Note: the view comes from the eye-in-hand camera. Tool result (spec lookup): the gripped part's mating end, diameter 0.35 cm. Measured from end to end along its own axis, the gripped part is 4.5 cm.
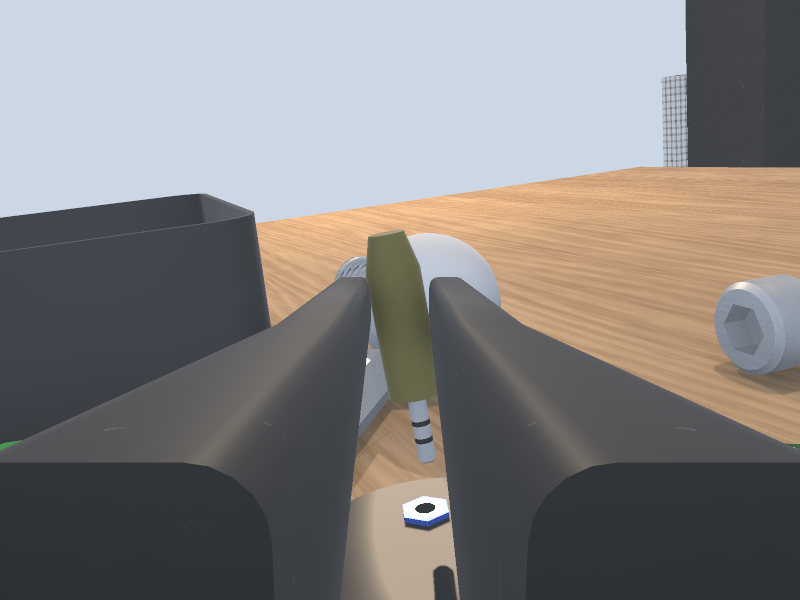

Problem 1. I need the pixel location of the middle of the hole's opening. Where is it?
[425, 508]
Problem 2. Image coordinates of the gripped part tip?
[427, 460]
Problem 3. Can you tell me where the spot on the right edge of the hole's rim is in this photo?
[435, 507]
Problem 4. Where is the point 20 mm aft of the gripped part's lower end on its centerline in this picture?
[409, 363]
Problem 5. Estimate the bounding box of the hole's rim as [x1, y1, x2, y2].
[415, 503, 435, 513]
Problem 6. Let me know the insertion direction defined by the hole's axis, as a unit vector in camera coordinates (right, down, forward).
[0.10, 0.97, 0.23]
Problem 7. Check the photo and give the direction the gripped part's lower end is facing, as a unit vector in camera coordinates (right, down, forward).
[0.18, 0.97, 0.18]
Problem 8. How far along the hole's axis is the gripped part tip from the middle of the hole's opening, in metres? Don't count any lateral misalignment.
0.0103 m
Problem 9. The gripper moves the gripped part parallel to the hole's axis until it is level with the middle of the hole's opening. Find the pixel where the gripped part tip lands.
[432, 508]
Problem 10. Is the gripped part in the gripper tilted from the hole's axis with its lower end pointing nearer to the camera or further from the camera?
Nearer
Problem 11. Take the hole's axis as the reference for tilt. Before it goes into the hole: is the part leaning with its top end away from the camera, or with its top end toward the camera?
away
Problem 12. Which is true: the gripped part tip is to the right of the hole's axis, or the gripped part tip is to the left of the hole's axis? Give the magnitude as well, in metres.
0.0015 m right
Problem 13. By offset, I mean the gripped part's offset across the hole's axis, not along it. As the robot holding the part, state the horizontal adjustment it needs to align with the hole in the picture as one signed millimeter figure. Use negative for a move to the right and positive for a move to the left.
+1.5 mm
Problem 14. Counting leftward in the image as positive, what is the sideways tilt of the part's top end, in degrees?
4°
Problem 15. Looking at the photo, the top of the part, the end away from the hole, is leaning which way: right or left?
left
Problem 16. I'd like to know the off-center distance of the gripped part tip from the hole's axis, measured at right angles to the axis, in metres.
0.0015
